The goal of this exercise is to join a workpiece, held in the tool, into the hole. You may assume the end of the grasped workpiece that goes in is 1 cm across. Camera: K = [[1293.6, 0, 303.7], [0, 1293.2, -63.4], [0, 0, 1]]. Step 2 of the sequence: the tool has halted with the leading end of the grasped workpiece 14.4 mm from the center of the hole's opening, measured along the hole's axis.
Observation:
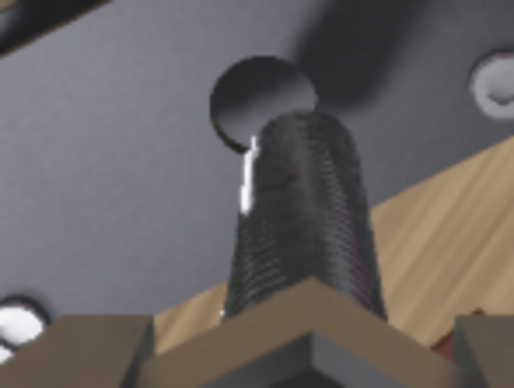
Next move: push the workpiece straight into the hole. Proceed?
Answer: Not yet. Tilt the workpiece's rear end 4° away from the viewer, pivoting on its tip. Move the workpiece 3.5 mm to the left and 0.6 mm toward the viewer. Then guide it straight in.
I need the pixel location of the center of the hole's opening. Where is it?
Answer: (263, 107)
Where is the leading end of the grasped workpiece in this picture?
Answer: (304, 163)
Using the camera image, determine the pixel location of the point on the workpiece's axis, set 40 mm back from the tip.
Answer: (304, 370)
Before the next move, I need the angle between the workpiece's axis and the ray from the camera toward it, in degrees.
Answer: 16°
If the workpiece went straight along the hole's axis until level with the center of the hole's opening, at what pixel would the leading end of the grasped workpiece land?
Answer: (299, 112)
